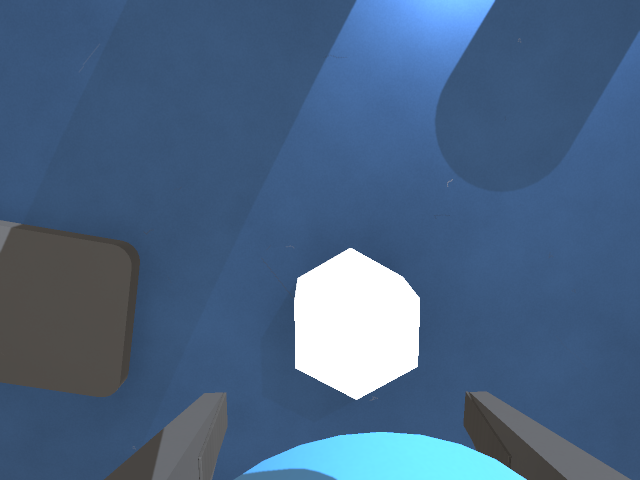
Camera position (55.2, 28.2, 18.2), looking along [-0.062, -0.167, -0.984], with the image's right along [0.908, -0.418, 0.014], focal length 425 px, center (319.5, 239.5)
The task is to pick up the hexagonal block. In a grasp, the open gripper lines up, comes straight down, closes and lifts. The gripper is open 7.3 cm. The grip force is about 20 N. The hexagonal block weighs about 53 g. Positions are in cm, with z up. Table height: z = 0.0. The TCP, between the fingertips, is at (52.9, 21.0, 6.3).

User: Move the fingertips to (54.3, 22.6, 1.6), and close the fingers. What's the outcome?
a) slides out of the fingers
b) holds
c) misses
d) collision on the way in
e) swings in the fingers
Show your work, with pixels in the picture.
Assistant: Open fingertips: (263, 297) and (441, 297)
Their height above the table: 1.6 cm
Way in: clear.
The fingers overlap it by 1.6 cm from their tips.
Width at the pads: 4.6 cm
Once gripped, the pads press on it head-on.
Weight: about 53 g
Center of mass: (353, 319), 1.0 cm horizontally from the middle of where it's gripped
The pads can hold that.
Answer: b

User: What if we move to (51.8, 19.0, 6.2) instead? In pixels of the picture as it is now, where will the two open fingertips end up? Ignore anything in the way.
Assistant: (225, 475) and (453, 474)

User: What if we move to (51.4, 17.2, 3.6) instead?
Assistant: (250, 467) and (438, 466)

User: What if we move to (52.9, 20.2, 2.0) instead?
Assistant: (258, 366) and (435, 366)

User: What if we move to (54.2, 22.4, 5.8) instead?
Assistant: (247, 349) and (480, 348)

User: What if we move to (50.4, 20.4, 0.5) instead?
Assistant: (208, 370) and (371, 369)

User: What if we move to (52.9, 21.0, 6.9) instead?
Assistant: (223, 419) and (470, 418)

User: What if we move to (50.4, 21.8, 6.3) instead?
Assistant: (140, 420) and (377, 419)

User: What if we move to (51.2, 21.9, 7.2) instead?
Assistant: (153, 423) and (407, 422)
